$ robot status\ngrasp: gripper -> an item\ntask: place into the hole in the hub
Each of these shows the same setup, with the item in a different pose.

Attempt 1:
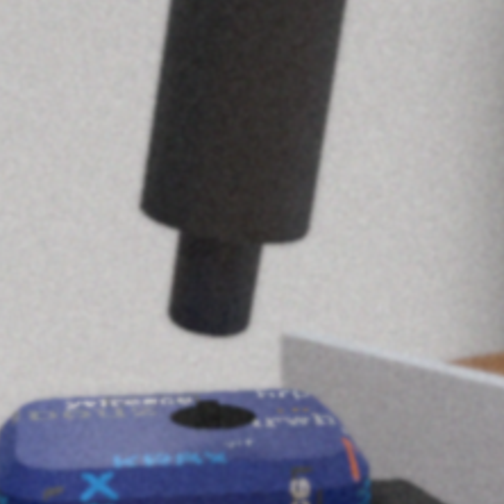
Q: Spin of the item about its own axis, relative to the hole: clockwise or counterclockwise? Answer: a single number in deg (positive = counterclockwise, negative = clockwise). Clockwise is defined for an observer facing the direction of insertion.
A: -15
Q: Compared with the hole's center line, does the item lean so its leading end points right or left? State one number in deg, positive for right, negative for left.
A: -8

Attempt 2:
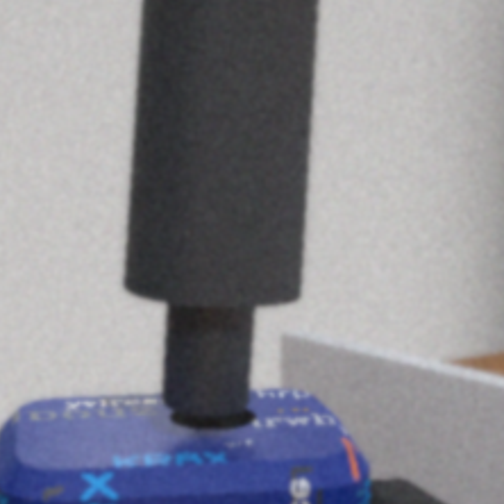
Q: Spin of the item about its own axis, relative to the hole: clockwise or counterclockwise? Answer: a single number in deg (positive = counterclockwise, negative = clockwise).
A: +1
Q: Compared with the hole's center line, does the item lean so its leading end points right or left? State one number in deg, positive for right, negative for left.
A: -4

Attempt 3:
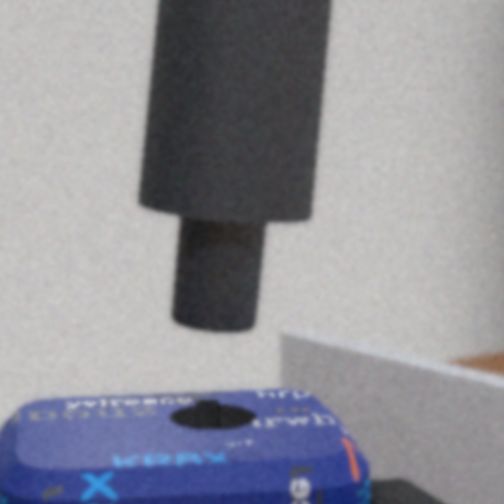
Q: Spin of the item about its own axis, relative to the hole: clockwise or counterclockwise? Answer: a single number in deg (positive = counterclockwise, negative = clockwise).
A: +2
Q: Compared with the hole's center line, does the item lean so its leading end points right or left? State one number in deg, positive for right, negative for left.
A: -6

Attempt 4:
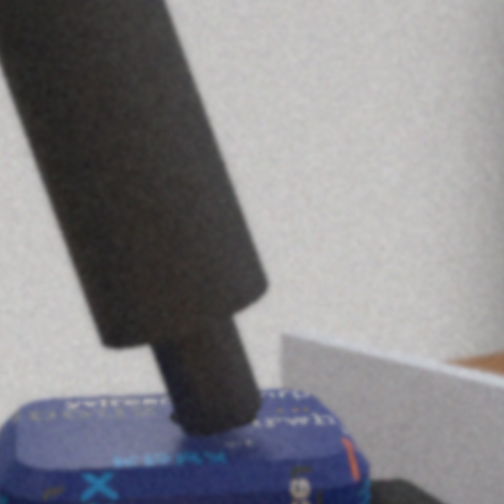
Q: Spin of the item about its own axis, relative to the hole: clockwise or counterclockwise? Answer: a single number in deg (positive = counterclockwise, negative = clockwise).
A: -10
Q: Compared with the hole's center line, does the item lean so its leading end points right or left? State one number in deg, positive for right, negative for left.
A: +19
